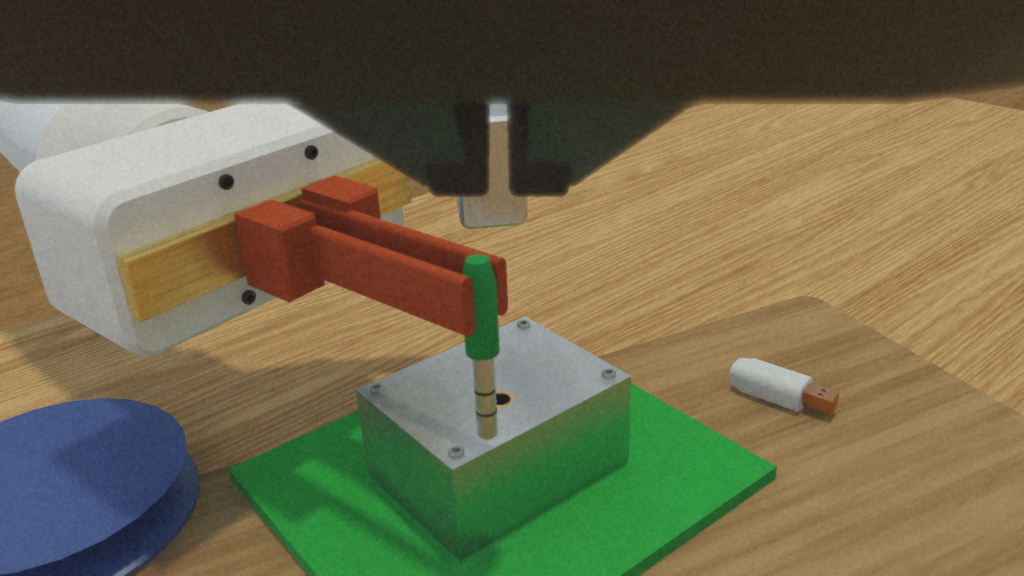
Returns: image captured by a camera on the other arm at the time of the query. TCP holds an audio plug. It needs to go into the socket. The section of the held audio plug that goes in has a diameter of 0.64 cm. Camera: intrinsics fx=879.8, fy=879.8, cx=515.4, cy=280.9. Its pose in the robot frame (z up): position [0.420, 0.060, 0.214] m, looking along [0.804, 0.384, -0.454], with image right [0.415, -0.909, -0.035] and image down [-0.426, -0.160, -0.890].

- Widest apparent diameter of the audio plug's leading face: 15 px
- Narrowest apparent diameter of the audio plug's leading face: 9 px
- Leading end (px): (487, 435)
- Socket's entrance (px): (500, 399)
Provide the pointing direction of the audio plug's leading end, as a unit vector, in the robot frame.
[0.00, 0.00, -1.00]
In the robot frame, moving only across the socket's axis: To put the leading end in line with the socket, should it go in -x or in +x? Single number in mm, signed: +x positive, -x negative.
29.5
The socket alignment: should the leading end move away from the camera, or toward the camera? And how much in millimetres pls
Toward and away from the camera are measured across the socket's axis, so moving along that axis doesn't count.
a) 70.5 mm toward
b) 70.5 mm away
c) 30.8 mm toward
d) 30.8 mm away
d
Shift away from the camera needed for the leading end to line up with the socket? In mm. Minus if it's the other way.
30.8
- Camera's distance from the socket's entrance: 30.2 cm
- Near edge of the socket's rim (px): (500, 405)
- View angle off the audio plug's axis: 53°
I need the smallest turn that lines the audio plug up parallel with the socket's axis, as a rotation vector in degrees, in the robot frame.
[0, 0, 0]
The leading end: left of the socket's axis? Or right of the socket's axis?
Left
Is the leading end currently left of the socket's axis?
Yes
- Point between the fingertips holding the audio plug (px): (485, 297)
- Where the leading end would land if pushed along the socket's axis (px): (489, 457)
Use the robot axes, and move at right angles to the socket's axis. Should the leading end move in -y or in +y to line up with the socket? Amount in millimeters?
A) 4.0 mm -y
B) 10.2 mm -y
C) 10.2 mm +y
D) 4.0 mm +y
C
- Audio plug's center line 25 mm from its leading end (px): (483, 365)
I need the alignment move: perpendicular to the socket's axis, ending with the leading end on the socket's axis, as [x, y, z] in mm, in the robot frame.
[29.5, 10.2, 0.0]
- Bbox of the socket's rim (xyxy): [489, 393, 510, 405]
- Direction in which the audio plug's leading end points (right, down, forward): [0.03, 0.89, 0.45]
